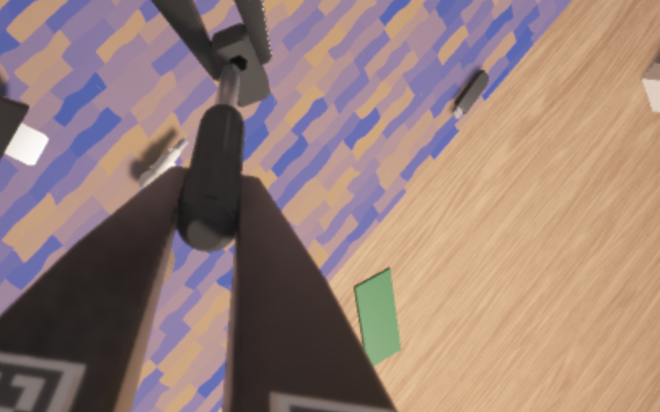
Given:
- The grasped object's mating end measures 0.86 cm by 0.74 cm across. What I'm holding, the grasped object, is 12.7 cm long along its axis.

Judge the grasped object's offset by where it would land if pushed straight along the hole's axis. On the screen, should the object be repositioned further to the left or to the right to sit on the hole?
It should be repositioned further to the right.
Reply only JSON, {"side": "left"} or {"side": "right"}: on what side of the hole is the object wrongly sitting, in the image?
{"side": "left"}
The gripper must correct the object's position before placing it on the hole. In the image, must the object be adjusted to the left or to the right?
To the right
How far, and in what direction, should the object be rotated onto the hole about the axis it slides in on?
10 degrees counterclockwise
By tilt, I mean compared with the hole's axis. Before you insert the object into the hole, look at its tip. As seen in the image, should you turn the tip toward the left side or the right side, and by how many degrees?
The left side, 4 degrees
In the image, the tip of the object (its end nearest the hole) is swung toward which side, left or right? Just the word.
right
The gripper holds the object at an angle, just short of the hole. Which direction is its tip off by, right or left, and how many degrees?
Right, 4 degrees
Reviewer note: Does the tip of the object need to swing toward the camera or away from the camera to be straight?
The tip needs to swing 6° toward the camera.
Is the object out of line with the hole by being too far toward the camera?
No
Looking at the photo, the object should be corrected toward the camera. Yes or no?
Yes
